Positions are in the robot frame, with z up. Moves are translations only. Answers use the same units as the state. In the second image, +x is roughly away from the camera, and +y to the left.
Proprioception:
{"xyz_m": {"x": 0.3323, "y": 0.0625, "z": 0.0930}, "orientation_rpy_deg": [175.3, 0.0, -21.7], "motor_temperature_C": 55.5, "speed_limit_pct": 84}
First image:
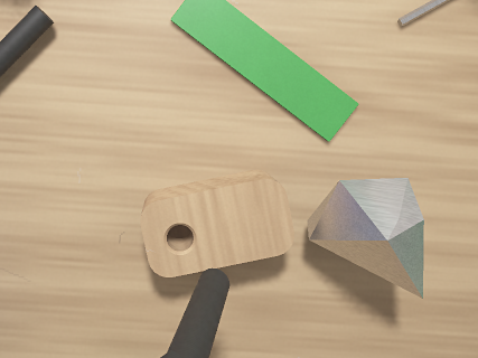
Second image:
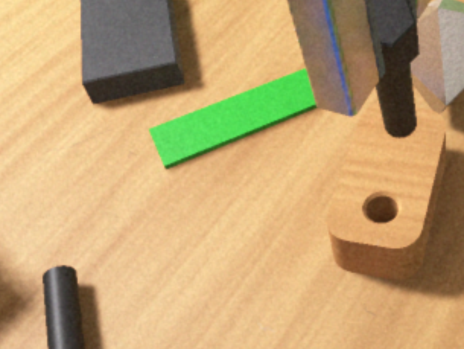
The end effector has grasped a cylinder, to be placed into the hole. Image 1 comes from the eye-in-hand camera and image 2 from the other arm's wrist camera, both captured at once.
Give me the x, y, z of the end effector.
{"x": 0.3323, "y": 0.0625, "z": 0.0930}
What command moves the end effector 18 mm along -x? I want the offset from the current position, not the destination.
{"x": -0.0180, "y": 0.0000, "z": 0.0000}
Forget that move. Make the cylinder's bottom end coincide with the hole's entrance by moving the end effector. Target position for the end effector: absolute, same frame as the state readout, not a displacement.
{"x": 0.3243, "y": 0.0688, "z": 0.0622}
